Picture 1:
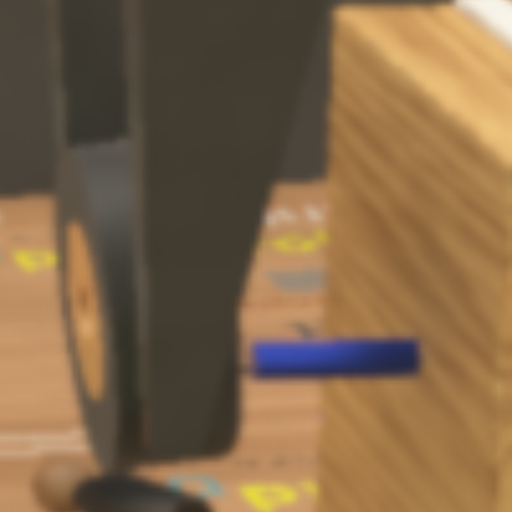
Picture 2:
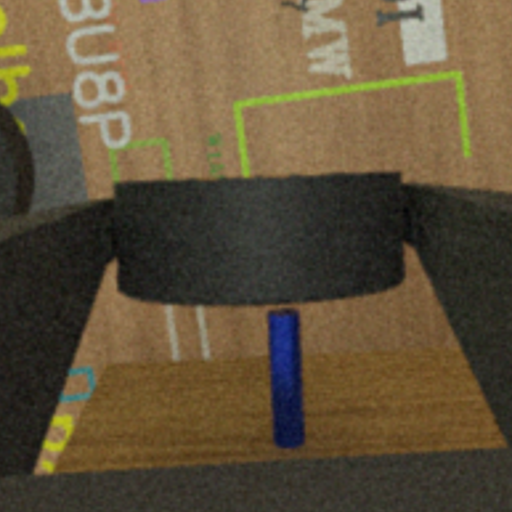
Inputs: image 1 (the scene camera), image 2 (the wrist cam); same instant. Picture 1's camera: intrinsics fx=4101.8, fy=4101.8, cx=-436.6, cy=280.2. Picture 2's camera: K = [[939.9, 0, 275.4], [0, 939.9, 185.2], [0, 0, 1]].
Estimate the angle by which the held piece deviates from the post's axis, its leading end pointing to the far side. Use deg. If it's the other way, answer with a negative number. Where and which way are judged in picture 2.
-6
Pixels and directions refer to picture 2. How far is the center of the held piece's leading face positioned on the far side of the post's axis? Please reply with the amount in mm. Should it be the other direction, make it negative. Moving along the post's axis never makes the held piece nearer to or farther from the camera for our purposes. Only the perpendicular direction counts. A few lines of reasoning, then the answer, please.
Picture 2: leading end at (261, 286), post at (283, 312)
Picture 1: leading end at (209, 295), post at (252, 362)
Let g be the gap along the axis, d the offset away from picture 2's camera, and s the offset to the right in picture 2
s ≈ -3.5 mm
In picture 2 it looks 4.4 mm out along the axis: 0.97 g + 0.25 d = 4.4
In picture 1 it looks -9.7 mm across the axis (down is positive): 0.95 d - 0.31 s = -9.7
Solving: g = 7.5 mm, d = -11.4 mm
Answer: -11.4
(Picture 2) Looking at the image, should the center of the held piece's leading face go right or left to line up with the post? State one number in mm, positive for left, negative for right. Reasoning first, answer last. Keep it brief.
Leading end at (261, 286), post at (283, 312)
Gap along the axis ≈ 7.5 mm
Pushed straight on, it lands at (264, 330)
Its miss has a component of 20.3 px left
Scale that way ≈ 5.85 px/mm
Offset = 20.3 / 5.85 = 3.5 mm
Answer: -3.5
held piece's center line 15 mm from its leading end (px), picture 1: (105, 308)
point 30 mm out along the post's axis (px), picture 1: (47, 368)
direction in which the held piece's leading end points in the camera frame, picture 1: [0.99, -0.12, 0.02]
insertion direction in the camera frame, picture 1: [1.00, -0.03, 0.05]
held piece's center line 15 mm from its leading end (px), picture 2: (258, 194)
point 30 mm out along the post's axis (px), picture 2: (276, 143)
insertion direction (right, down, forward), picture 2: [0.04, 0.99, 0.12]
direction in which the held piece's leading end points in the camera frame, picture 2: [0.04, 1.00, 0.02]
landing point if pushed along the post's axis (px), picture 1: (260, 293)
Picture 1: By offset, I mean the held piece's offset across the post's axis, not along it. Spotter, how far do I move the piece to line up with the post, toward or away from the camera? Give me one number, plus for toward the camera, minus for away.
-6.7 mm
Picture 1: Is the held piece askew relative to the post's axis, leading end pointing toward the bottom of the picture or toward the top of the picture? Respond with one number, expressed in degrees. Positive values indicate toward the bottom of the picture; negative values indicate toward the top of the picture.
-5
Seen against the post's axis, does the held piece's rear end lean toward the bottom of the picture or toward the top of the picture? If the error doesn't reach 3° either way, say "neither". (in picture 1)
down
